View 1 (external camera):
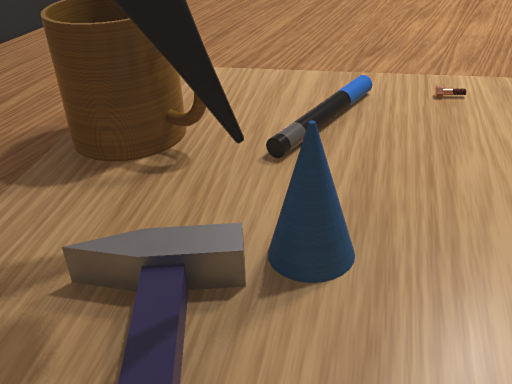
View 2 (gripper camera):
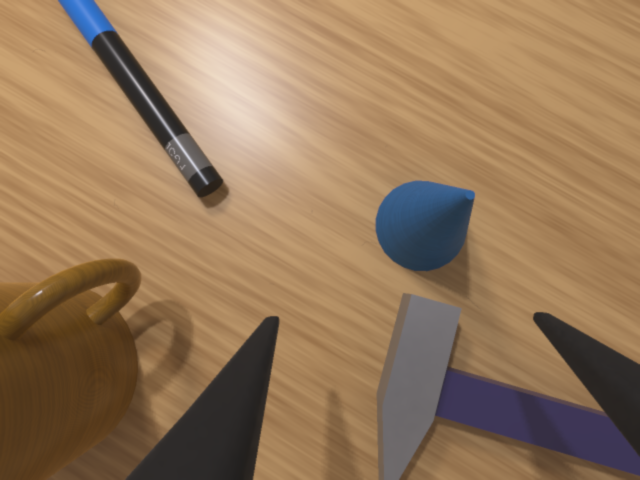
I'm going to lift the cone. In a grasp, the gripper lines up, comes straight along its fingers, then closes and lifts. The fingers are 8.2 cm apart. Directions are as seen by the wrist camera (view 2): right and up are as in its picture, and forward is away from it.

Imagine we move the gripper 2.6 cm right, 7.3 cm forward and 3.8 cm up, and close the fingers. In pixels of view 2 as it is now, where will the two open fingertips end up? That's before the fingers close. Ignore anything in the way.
[345, 216] and [513, 213]

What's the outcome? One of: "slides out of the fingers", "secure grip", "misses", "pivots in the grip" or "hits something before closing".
secure grip

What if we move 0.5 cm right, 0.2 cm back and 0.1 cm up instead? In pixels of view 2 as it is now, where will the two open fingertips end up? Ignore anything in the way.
[295, 317] and [552, 314]

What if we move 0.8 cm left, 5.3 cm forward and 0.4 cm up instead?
[271, 290] and [456, 287]

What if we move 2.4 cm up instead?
[279, 246] and [533, 242]

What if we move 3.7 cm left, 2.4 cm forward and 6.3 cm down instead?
[186, 473] and [403, 471]

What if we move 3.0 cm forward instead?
[286, 306] and [495, 303]

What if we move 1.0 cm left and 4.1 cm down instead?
[249, 447] and [502, 444]

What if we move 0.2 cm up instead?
[279, 315] and [533, 311]
